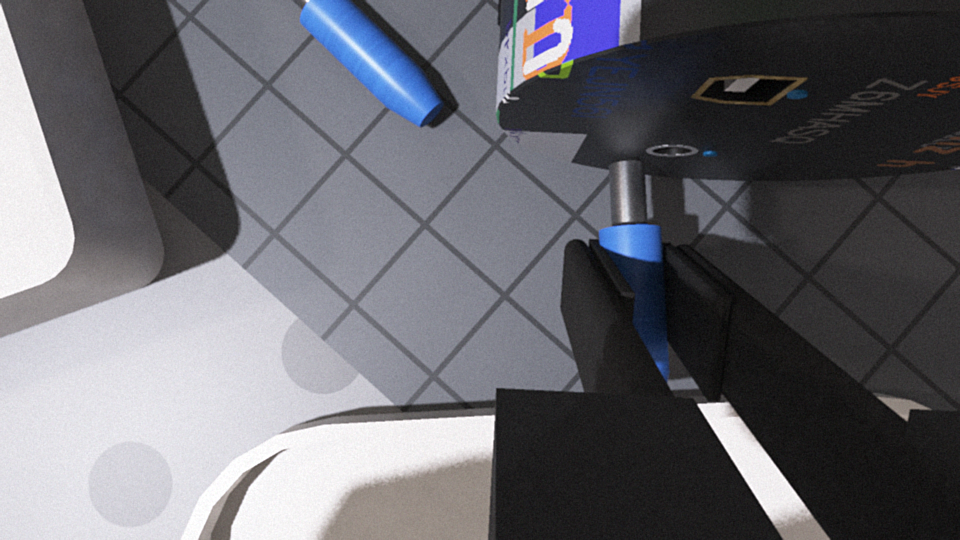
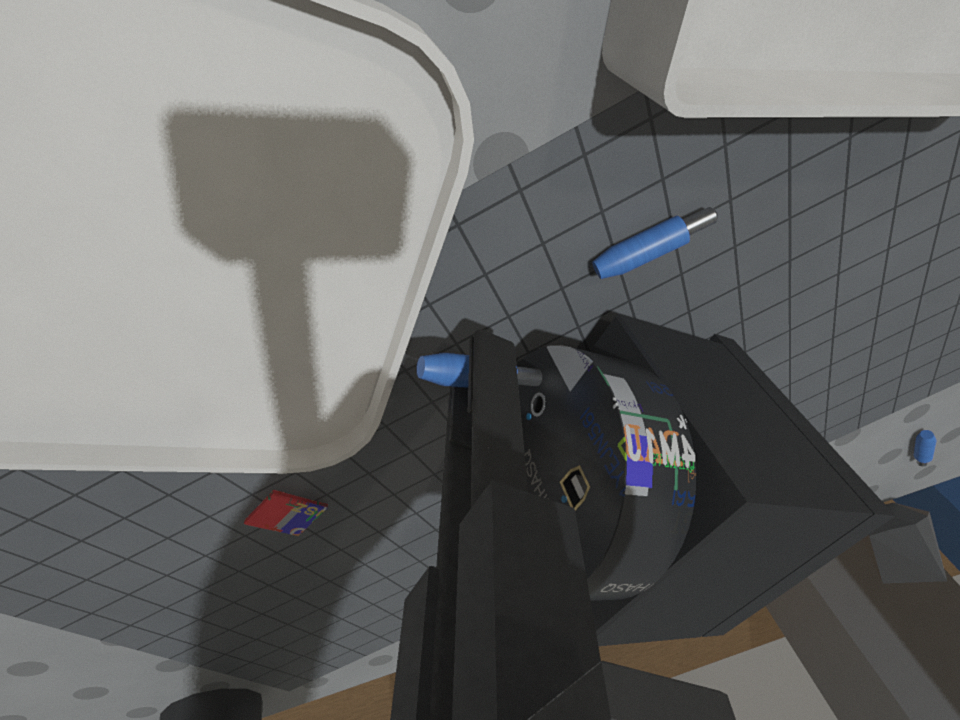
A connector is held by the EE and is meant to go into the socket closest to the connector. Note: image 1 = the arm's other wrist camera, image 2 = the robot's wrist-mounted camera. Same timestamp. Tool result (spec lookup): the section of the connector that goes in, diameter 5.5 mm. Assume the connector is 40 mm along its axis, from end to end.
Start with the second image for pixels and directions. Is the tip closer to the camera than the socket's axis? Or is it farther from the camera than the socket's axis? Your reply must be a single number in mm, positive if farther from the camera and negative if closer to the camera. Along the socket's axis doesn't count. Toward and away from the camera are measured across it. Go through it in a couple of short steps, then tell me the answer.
The second image: tip at [539, 377], socket at [538, 404]
The first image: tip at [626, 159], socket at [672, 150]
Let g be the gap along the axis, d the offset away from the second image's camera, and s the offset downward in the second image
s ≈ -8.3 mm
In the second image it looks 1.0 mm out along the axis: 0.82 g + 0.57 d + 0.02 s = 1.0
In the first image it looks 1.4 mm out along the axis: 0.98 g + 0.19 d - 0.09 s = 1.4
Solving: g = 0.4 mm, d = 1.5 mm
Final answer: 1.5

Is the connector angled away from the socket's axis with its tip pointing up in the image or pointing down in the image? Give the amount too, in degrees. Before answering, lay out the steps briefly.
Tip at [539, 377]
30 mm back along its center line: [453, 370]
If it were straight, that would be at [455, 360]
The difference has a component of 9.6 px down in the image
At about 3.45 px/mm, that's 9.6 / 3.45 = 2.8 mm
Its back end leans asin(2.8 / 30) = 5° that way, so its tip points up in the image
Final answer: 5° up

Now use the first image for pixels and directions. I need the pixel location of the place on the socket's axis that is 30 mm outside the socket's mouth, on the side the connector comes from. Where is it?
[664, 354]

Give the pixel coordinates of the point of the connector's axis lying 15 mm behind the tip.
[631, 255]

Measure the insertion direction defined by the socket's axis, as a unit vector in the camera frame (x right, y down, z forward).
[0.05, -1.00, 0.05]

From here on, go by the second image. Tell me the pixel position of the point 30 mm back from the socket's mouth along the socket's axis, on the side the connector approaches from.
[453, 389]

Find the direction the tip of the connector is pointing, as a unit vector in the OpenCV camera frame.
[0.88, 0.09, 0.46]

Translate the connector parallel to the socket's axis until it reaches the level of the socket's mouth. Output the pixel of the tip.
[540, 377]

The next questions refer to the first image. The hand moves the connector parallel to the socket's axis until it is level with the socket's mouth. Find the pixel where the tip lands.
[626, 157]

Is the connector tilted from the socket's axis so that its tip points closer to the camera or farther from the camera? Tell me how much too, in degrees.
2° farther

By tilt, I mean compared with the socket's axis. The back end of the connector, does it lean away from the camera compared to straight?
No
